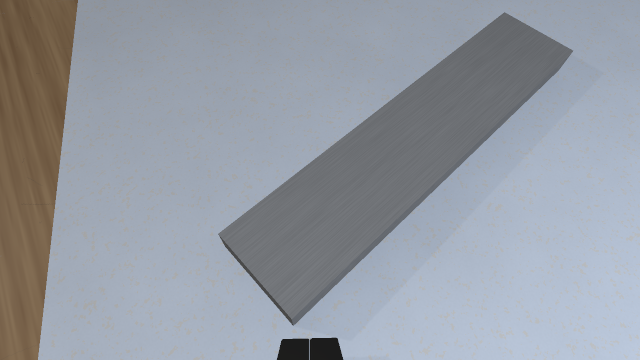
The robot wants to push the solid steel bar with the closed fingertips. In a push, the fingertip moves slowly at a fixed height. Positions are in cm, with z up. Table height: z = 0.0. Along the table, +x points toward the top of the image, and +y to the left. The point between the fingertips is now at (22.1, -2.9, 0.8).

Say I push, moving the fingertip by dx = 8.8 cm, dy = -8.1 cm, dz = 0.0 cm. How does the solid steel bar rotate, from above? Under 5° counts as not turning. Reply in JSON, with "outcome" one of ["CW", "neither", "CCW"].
{"outcome": "neither"}

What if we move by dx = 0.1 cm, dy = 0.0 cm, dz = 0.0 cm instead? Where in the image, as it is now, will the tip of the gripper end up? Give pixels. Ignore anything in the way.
(309, 351)

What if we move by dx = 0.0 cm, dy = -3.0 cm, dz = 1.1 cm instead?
(406, 350)

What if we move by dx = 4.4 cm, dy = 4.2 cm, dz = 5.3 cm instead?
(159, 158)
